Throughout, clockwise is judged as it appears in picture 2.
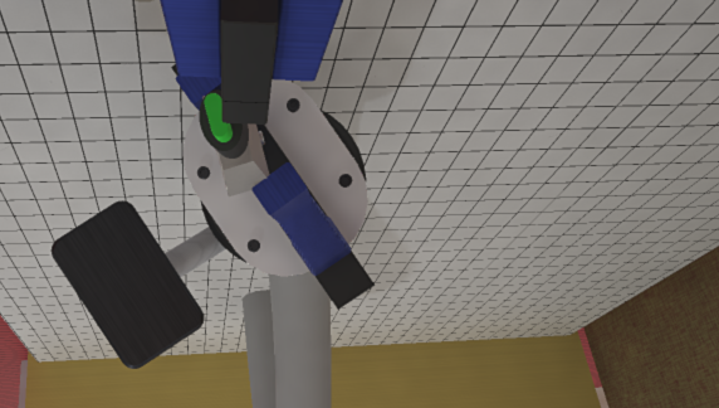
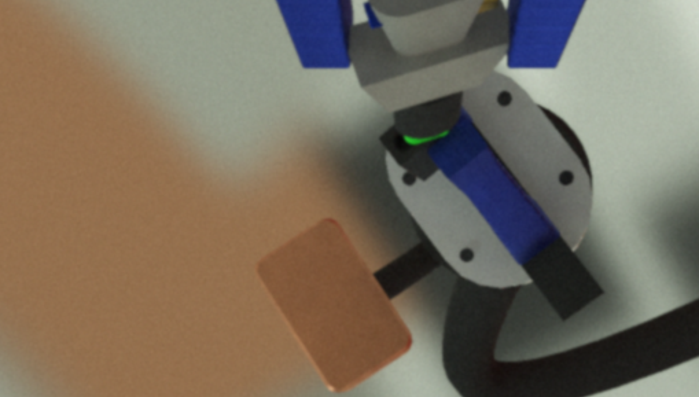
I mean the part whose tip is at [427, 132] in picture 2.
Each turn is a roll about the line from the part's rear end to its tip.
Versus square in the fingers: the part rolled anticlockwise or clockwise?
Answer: anticlockwise
